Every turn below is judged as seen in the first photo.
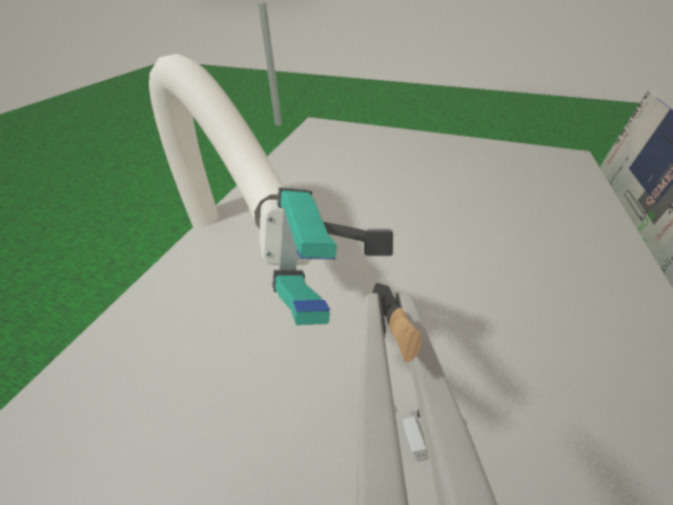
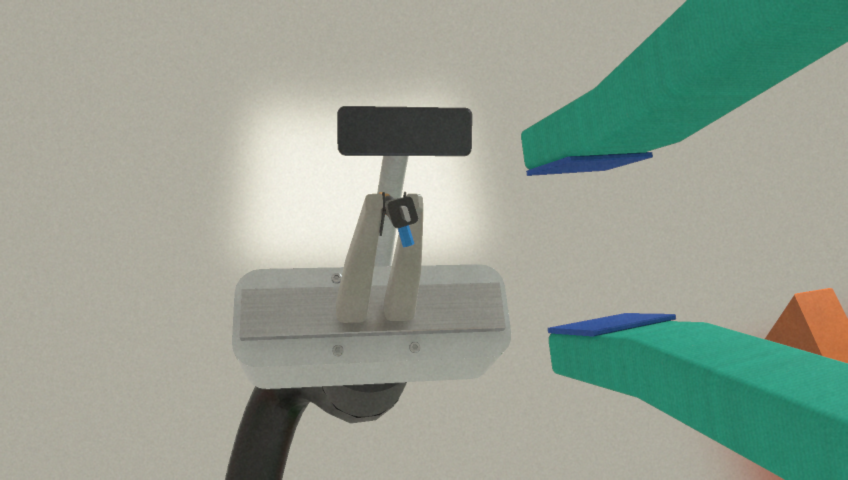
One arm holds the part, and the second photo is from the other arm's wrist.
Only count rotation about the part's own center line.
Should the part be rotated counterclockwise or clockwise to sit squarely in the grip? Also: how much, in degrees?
17° counterclockwise

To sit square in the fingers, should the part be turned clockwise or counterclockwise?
Counterclockwise

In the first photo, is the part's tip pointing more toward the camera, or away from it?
Away
